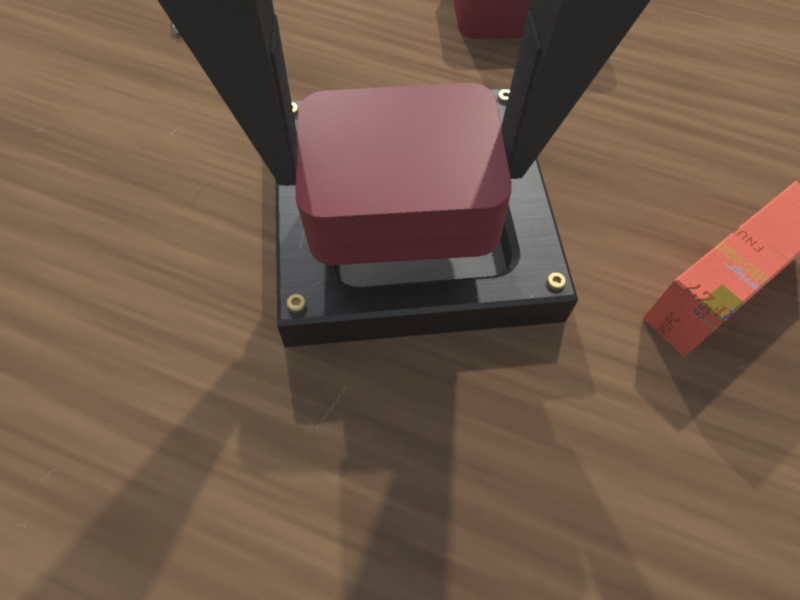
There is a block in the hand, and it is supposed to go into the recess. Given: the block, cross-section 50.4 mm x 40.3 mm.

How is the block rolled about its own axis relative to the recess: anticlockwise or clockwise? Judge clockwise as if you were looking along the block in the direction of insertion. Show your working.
Across its bottom, its midline runs from (309, 204) to (493, 193)
Matched to the recess, that would run from (309, 207) to (492, 189)
So it's rolled about 3° clockwise
Answer: clockwise
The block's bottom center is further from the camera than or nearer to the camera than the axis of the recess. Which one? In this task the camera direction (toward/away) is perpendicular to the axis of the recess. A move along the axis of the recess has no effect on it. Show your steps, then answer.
Bottom at (401, 198), recess at (418, 217)
Gap along the axis ≈ 12.7 mm
Pushed straight in, it lands at (400, 226)
Its miss has a component of 9.6 px nearer to the camera
Scale that way ≈ 2.77 px/mm
Offset = 9.6 / 2.77 = 3.5 mm
Answer: nearer
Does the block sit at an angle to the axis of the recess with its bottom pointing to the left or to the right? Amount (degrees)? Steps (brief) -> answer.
Bottom at (401, 198)
20 mm back along its center line: (400, 147)
If it were straight, that would be at (403, 146)
The difference has a component of 3.5 px to the left
At about 4.1 px/mm, that's 3.5 / 4.1 = 0.9 mm
Its rear end leans asin(0.9 / 20) = 3° that way, so its bottom points to the right
Answer: right, 3°
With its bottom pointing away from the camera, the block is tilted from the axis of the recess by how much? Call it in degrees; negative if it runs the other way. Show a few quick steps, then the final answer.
Bottom at (401, 198)
20 mm back along its center line: (400, 147)
If it were straight, that would be at (403, 146)
The difference has a component of 1.1 px nearer to the camera
At about 3.08 px/mm, that's 1.1 / 3.08 = 0.4 mm
Its rear end leans asin(0.4 / 20) = 1° that way, so its bottom points further from the camera
Answer: 1
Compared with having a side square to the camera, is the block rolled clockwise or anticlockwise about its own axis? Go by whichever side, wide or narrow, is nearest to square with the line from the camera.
anticlockwise
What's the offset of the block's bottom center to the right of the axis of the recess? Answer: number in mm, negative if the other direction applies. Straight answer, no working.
-5.0
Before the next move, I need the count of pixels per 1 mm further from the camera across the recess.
2.7
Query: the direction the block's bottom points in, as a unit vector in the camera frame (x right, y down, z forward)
[0.02, 0.47, 0.88]
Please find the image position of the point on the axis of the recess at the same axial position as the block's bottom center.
(420, 189)
